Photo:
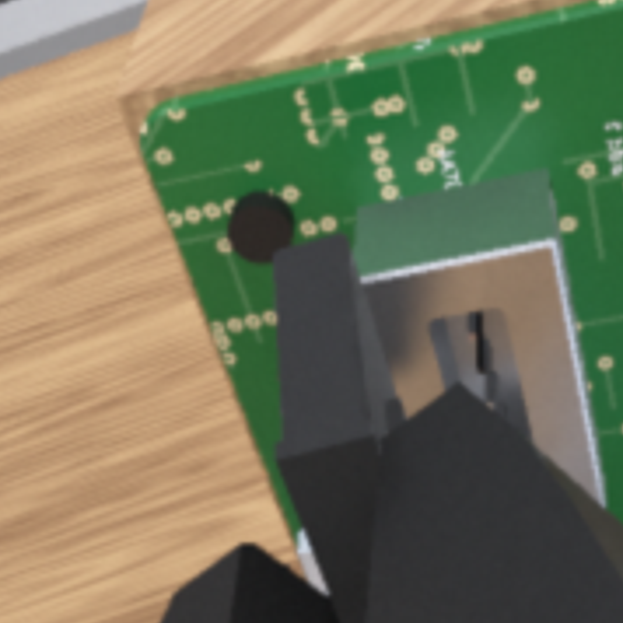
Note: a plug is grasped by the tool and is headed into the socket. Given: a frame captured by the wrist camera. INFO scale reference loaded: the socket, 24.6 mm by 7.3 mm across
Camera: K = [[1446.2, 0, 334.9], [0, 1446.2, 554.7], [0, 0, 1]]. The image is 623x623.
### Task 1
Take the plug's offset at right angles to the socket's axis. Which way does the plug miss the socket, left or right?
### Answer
left

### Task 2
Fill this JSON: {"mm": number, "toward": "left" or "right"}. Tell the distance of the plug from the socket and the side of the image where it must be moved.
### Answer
{"mm": 14, "toward": "right"}

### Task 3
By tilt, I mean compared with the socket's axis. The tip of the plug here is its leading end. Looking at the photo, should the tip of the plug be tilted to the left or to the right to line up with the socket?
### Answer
To the right.

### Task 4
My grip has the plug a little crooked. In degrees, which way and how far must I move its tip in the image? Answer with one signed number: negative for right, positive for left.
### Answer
-7°

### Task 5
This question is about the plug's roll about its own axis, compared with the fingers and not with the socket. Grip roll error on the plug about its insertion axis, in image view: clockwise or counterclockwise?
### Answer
clockwise

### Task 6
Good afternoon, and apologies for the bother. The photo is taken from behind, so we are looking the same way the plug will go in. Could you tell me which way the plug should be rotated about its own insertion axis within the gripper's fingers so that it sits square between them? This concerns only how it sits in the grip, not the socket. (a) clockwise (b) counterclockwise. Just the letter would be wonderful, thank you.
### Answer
b

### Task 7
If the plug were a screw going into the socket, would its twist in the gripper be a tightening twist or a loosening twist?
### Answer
It would be a tightening twist of 28 degrees.

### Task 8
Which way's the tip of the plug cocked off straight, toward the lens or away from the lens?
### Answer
Away

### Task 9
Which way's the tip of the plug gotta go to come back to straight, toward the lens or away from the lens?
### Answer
Toward

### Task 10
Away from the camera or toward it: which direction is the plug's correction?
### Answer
Away from the camera.
